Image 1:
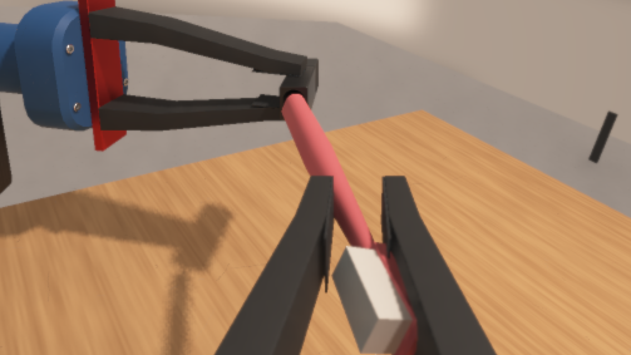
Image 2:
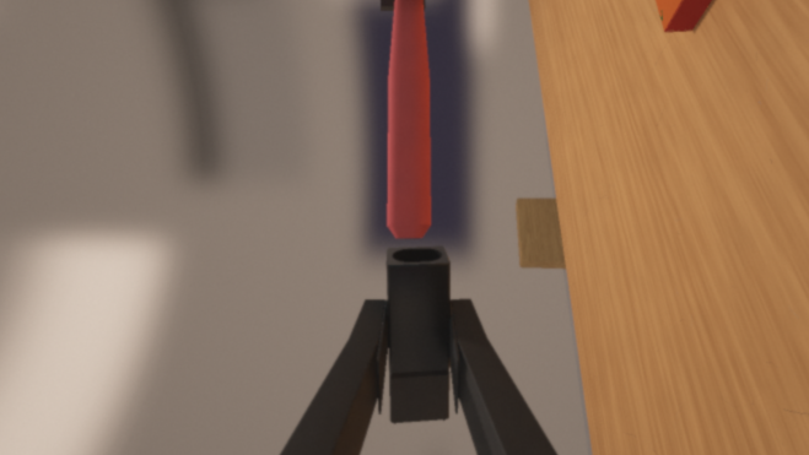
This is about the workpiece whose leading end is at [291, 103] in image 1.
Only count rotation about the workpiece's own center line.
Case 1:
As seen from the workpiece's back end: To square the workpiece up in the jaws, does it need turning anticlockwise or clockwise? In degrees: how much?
Anticlockwise, 26 deg
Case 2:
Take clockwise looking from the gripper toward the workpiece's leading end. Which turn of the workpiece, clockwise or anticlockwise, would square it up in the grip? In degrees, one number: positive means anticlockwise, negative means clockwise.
26
